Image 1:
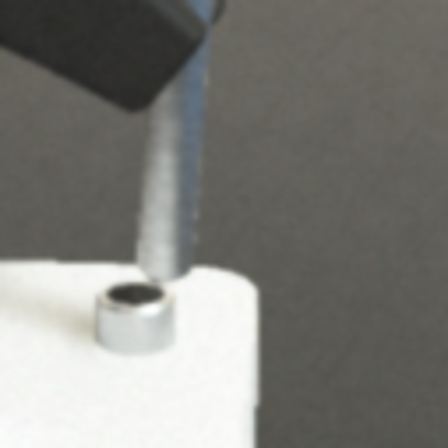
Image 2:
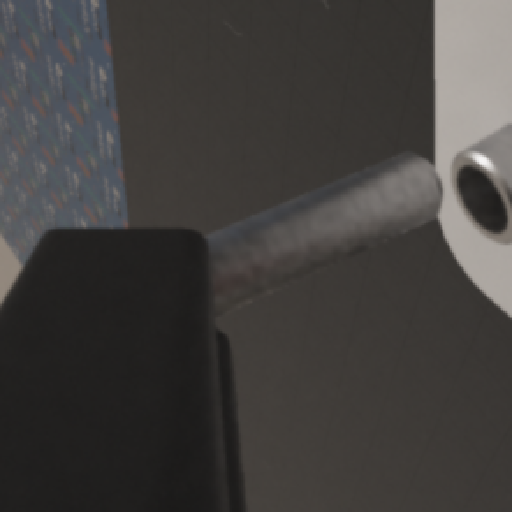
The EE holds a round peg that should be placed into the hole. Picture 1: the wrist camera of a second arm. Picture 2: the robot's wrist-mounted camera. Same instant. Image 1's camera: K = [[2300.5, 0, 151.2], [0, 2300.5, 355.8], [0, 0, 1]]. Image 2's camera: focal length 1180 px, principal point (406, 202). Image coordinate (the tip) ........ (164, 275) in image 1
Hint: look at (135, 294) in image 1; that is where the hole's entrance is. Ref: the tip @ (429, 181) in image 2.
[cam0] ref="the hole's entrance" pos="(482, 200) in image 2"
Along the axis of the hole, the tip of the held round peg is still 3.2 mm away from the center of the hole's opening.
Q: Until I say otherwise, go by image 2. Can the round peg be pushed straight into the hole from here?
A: Not yet. Swing the round peg's rear end 5.9 degrees toward the bottom of the picture, pivoting on its tip. Move the round peg 3.8 mm toward the bottom of the picture and 0.7 mm toward the viewer. Then push it straight in.
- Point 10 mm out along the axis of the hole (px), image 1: (134, 213)
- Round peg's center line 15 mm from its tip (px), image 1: (172, 155)
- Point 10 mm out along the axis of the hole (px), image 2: (393, 253)
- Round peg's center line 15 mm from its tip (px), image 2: (280, 246)
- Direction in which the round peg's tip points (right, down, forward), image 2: [0.82, -0.36, 0.44]
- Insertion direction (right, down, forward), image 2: [0.78, -0.46, 0.43]
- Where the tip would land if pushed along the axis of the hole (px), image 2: (456, 165)
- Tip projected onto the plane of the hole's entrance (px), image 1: (164, 301)

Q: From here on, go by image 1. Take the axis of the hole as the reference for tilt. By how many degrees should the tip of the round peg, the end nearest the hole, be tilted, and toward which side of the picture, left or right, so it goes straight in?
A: 3.8° to the right

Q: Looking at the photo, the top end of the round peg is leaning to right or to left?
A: right
